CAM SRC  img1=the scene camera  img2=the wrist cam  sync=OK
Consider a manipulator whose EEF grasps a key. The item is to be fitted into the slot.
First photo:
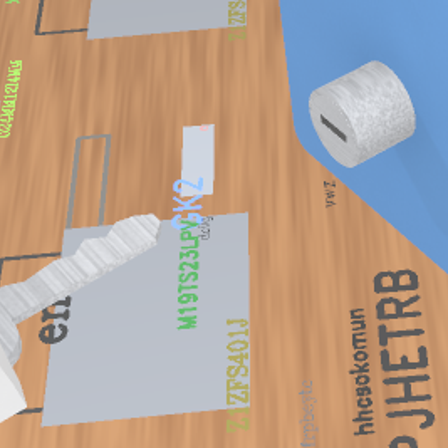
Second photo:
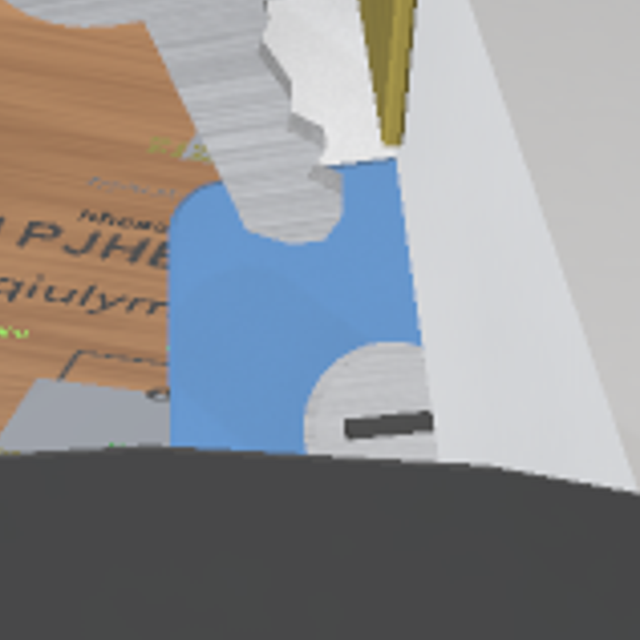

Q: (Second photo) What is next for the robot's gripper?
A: It's lined up and straight, so slide it straight in.
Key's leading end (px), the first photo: (157, 221)
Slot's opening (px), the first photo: (333, 128)
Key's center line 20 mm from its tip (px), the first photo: (63, 273)
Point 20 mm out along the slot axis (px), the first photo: (249, 173)
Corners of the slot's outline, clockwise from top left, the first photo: (320, 113), (346, 135), (347, 143), (321, 122)
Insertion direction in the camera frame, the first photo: [0.79, -0.40, 0.46]
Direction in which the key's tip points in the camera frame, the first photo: [0.78, -0.43, 0.46]
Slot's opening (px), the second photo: (389, 425)
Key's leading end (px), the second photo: (307, 231)
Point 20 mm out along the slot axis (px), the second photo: (352, 338)
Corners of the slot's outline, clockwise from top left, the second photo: (344, 419), (433, 410), (435, 431), (345, 440)
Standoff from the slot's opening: 40 mm
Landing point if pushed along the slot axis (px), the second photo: (389, 425)
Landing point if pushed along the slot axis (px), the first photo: (333, 128)
